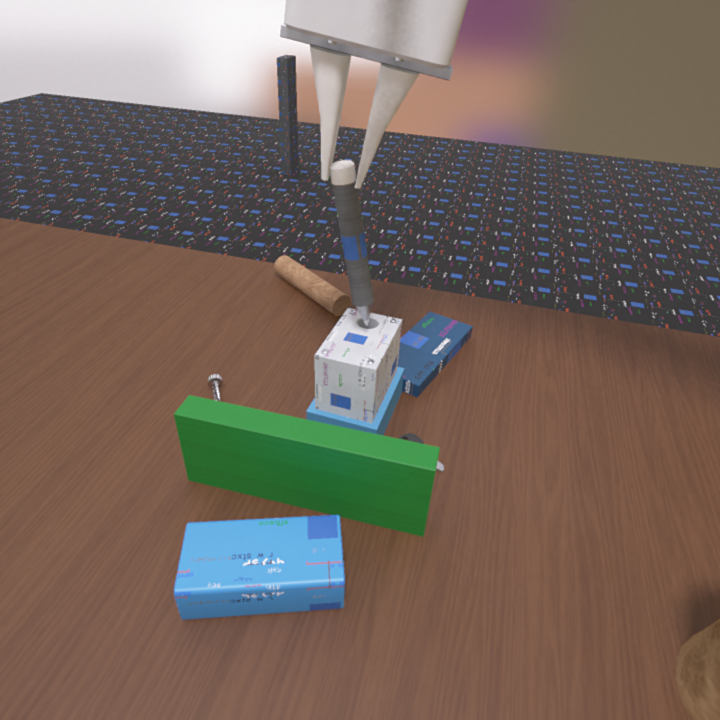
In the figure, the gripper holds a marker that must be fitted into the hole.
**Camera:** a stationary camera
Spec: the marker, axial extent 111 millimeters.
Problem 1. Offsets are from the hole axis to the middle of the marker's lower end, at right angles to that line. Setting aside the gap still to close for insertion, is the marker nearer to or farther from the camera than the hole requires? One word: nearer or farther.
nearer

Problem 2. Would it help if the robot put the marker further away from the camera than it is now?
Yes

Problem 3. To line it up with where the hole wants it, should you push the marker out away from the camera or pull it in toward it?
Push out

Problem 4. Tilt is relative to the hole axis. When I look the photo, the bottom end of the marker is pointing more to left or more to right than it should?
right

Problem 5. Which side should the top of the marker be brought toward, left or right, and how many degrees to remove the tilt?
Right, 11°
